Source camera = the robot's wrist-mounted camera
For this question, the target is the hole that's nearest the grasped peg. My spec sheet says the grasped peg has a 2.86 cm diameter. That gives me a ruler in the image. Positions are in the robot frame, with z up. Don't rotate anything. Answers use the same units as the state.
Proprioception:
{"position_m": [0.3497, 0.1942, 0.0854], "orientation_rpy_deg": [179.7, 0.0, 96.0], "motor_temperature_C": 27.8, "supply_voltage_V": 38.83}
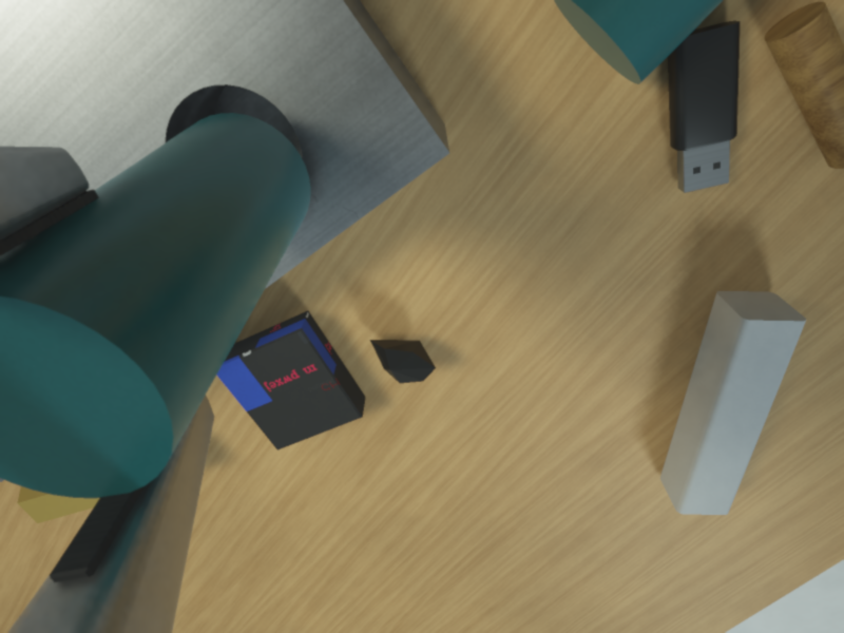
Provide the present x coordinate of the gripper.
0.3497
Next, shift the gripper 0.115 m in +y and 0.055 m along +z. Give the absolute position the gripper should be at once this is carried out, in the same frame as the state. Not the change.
[0.3497, 0.3092, 0.1404]
